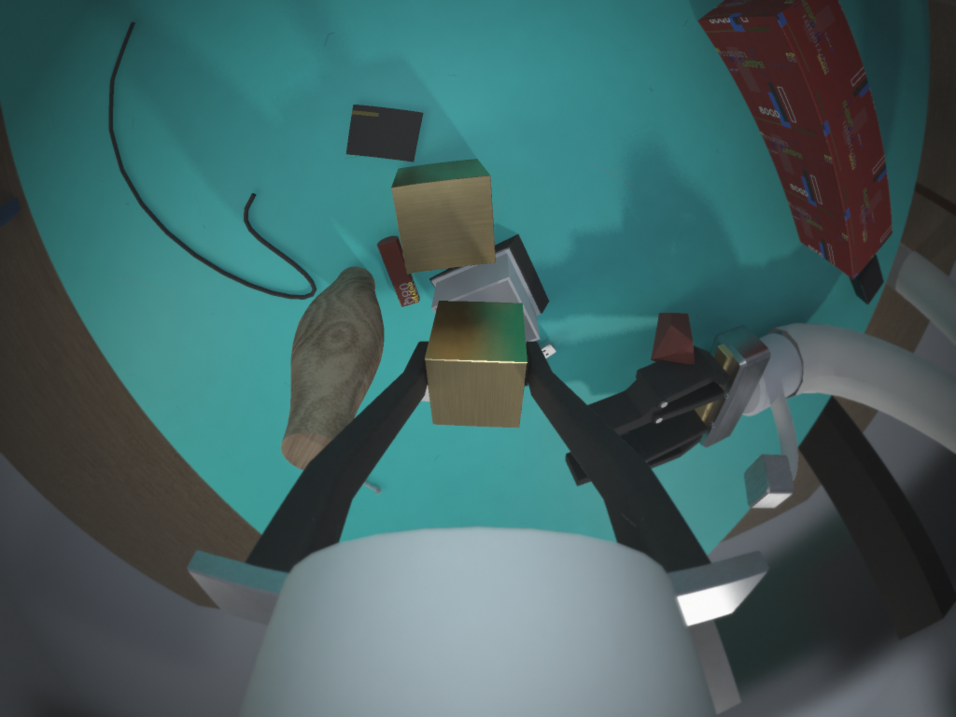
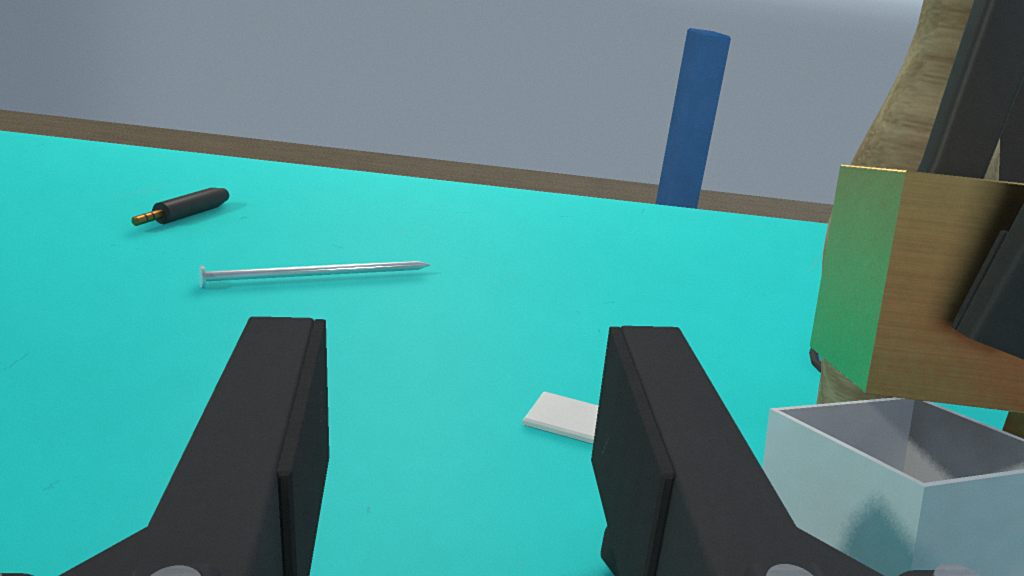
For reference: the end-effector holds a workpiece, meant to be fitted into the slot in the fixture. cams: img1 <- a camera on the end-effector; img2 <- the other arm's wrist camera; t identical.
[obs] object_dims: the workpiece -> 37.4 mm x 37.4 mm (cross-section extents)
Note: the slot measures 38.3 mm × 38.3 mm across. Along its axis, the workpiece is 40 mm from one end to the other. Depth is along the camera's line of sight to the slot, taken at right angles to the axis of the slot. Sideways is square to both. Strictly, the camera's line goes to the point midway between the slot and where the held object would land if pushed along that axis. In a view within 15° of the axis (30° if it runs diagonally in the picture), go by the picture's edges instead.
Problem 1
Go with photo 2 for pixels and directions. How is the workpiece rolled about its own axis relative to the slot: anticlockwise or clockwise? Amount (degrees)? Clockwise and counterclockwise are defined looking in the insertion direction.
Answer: Clockwise, 26°

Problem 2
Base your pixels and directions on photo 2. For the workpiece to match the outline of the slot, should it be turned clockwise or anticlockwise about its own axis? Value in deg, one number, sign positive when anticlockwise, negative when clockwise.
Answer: 26

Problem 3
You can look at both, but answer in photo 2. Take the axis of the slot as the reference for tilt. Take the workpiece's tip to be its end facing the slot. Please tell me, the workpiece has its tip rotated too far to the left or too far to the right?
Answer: Too far to the left.

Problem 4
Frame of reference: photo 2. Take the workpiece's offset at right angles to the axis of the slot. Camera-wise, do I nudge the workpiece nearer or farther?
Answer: nearer

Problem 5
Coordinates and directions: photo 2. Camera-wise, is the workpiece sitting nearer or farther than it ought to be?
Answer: farther

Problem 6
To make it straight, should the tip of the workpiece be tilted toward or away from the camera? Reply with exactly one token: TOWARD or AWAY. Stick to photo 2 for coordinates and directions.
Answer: AWAY

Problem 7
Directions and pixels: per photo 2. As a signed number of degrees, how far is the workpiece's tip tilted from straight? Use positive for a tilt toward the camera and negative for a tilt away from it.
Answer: +2°

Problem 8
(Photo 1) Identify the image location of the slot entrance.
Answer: (487, 323)

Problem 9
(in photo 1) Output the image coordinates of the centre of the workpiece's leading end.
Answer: (480, 334)

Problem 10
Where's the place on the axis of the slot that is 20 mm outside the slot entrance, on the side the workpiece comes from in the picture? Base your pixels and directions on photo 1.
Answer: (487, 350)

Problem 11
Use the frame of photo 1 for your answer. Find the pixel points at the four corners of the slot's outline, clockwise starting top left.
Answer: (434, 308), (507, 280), (536, 338), (470, 360)

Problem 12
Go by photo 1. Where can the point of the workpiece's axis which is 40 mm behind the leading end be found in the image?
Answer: (475, 396)

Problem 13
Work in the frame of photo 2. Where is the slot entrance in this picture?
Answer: (918, 434)

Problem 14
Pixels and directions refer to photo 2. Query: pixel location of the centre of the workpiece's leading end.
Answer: (928, 379)

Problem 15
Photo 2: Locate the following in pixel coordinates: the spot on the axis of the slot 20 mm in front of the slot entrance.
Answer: (934, 337)

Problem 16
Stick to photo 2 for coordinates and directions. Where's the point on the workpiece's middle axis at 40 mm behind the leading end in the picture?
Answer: (966, 180)

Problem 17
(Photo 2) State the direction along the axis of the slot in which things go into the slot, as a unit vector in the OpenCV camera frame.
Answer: [-0.06, 0.98, 0.19]

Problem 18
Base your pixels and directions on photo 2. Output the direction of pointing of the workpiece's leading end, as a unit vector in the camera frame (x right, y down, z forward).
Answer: [-0.11, 0.98, 0.17]

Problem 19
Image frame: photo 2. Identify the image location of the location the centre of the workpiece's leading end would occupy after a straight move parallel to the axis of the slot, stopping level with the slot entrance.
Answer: (920, 429)

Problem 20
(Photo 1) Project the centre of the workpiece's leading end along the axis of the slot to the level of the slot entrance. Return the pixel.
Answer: (480, 321)

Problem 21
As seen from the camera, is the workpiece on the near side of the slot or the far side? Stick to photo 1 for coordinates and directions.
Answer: near

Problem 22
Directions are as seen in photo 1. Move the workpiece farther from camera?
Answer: Yes
